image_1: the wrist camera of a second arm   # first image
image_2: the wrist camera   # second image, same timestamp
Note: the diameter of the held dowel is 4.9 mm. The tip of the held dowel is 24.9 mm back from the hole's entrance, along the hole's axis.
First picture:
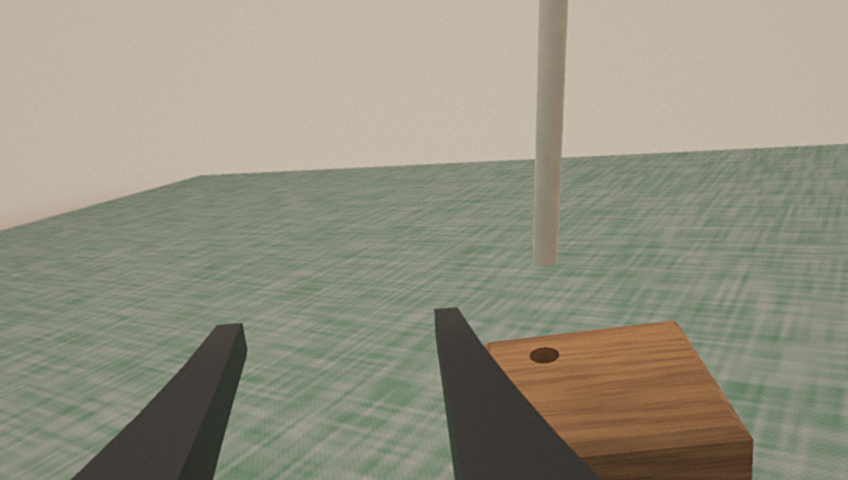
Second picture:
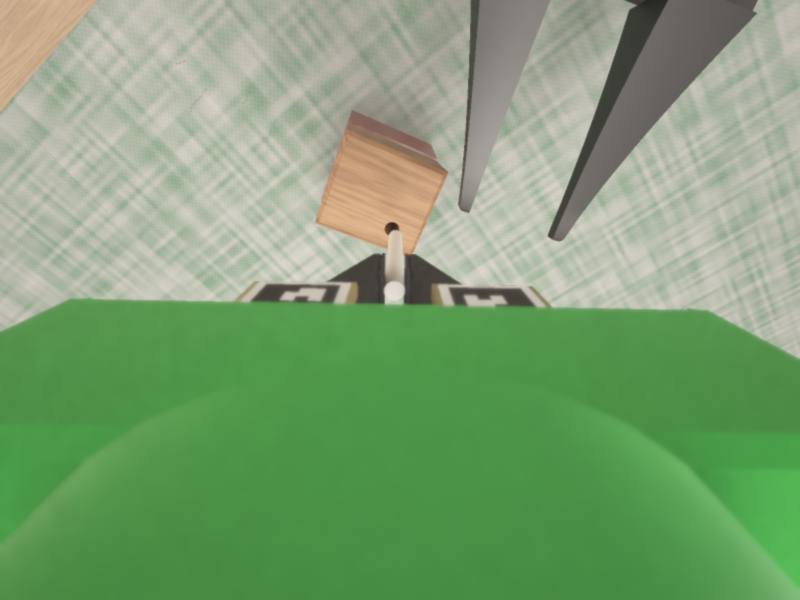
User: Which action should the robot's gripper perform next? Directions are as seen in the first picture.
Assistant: Tilt the held dowel's back end 6.4° left and 3.4° farther from the camera, pivoting on its tip. Move the held dowel 2 mm left and 4 mm farther from the camera. Then push it straight in.
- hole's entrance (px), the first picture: (544, 355)
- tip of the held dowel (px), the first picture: (545, 260)
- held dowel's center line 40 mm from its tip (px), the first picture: (551, 60)
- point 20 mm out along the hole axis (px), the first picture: (536, 274)
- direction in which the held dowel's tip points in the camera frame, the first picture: [0.05, 0.90, 0.44]
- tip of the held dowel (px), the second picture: (395, 236)
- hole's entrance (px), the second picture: (392, 229)
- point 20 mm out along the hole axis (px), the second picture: (395, 243)
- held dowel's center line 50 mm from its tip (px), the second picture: (394, 271)
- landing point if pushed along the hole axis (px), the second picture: (391, 219)
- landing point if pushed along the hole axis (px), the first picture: (555, 363)

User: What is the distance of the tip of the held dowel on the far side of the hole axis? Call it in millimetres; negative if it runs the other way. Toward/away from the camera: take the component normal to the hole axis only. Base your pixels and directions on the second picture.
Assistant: -4

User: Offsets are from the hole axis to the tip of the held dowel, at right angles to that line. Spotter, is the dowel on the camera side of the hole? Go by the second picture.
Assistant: Yes
